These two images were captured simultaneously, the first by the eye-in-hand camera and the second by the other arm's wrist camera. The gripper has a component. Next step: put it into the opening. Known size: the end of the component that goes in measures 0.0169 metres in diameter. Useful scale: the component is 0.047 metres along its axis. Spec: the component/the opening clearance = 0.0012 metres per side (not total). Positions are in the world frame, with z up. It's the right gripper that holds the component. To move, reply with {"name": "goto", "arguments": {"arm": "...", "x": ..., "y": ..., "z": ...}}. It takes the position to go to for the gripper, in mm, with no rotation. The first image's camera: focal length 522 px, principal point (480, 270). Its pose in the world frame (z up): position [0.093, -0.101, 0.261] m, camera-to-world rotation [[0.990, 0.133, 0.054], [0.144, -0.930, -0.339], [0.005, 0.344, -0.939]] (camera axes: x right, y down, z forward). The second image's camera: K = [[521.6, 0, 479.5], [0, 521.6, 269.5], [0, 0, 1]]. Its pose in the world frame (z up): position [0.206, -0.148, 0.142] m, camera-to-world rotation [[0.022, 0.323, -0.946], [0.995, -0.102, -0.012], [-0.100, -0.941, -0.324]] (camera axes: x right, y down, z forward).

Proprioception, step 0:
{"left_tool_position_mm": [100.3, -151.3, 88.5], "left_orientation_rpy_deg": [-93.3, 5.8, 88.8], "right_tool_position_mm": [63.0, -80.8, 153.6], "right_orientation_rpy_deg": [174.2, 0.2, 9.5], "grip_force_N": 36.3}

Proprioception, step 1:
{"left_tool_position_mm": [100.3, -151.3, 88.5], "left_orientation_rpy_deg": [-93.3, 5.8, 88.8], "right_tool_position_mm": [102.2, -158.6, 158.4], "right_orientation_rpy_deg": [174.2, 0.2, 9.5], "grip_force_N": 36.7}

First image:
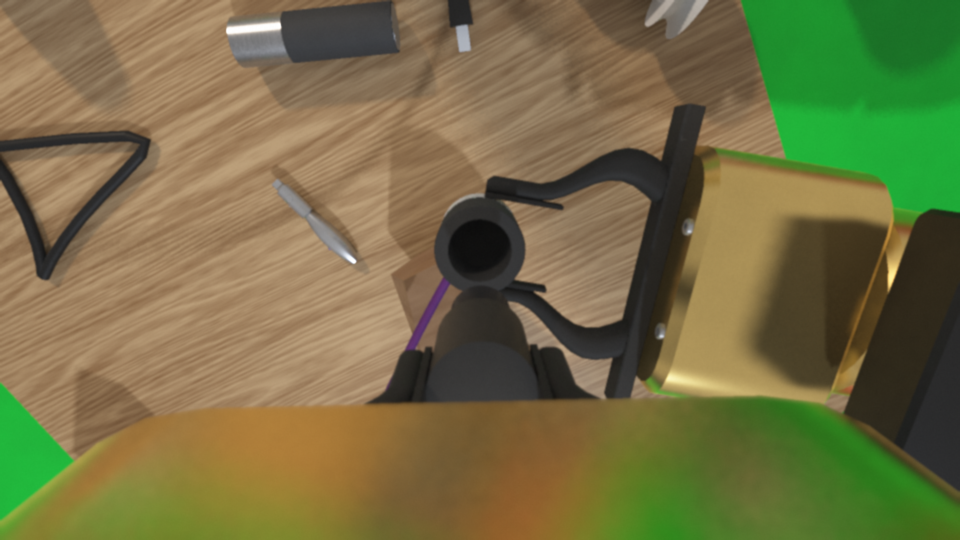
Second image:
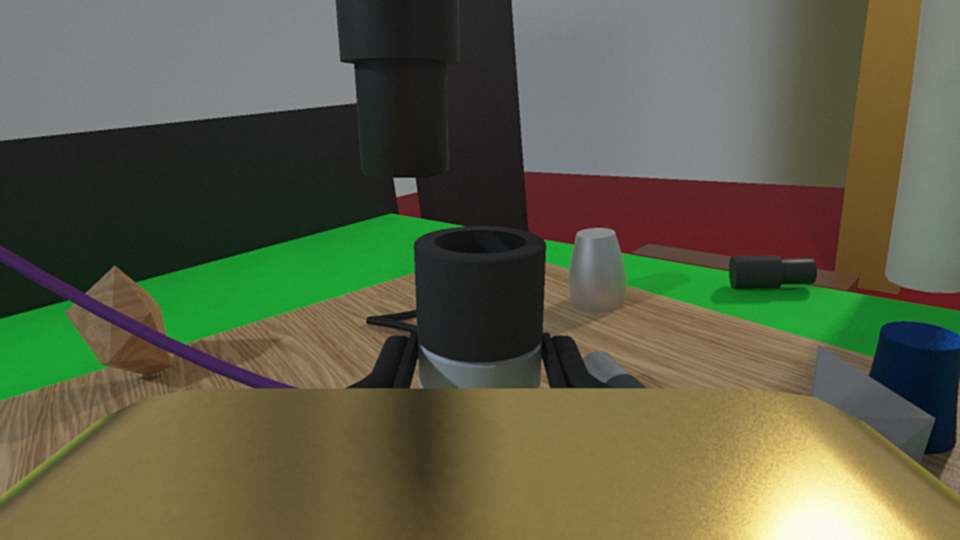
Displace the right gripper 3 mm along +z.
{"name": "goto", "arguments": {"arm": "right", "x": 102.2, "y": -158.6, "z": 161.4}}

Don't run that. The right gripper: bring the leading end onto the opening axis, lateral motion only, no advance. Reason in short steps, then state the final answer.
Now at [102.2, -158.6, 158.4]
Move by [-2.2, 14.5, -1.5]
x: 102.2 - 2.2 = 100.0
y: -158.6 + 14.5 = -144.1
z: 158.4 - 1.5 = 156.9
Answer: {"name": "goto", "arguments": {"arm": "right", "x": 100.0, "y": -144.1, "z": 156.9}}
